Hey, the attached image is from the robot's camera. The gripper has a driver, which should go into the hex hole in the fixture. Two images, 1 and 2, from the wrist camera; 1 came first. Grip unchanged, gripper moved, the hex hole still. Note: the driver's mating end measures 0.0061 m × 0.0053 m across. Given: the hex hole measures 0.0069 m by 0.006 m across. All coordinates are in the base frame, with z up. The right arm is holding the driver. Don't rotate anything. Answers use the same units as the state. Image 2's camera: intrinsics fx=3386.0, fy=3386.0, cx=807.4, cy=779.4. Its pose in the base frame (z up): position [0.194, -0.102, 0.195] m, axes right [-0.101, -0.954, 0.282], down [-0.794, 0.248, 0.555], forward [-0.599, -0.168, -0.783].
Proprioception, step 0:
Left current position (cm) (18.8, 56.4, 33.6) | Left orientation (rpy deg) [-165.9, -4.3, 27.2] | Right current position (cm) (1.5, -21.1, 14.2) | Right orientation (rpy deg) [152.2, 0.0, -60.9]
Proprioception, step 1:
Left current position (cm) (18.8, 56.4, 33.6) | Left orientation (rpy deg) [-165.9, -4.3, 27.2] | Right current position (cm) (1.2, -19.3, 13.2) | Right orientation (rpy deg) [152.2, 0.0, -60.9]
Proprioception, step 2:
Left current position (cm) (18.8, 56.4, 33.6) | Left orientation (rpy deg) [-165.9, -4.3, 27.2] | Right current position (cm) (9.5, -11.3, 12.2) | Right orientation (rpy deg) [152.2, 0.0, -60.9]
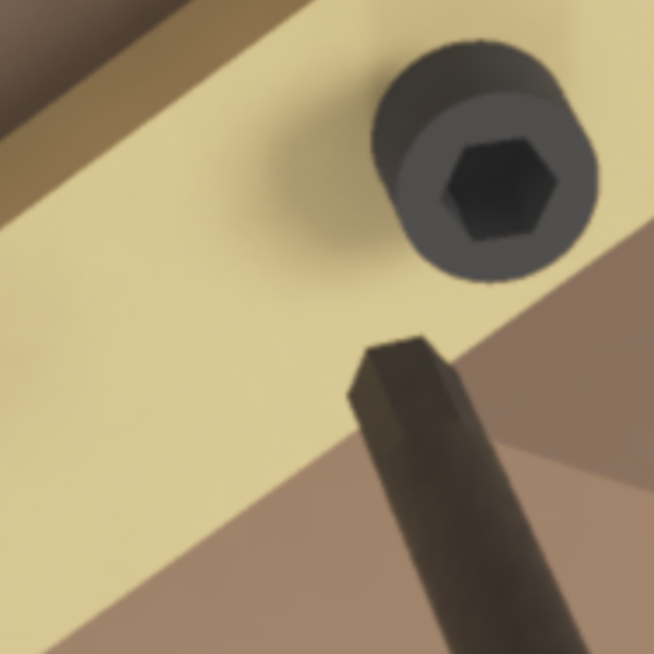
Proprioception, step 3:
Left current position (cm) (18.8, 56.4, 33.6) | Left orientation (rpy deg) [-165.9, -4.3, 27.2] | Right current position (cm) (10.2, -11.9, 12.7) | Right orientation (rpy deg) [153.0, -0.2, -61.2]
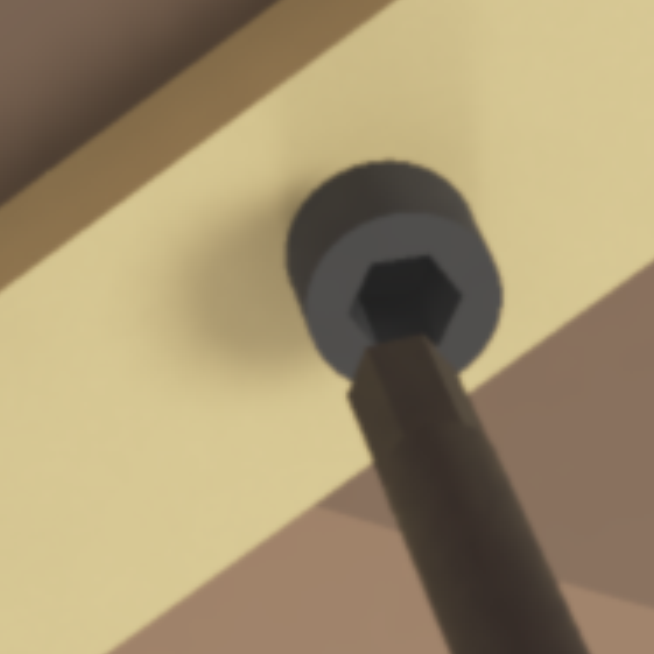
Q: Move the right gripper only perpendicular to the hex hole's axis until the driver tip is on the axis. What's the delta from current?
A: (-0.6, -0.3, 0.0)
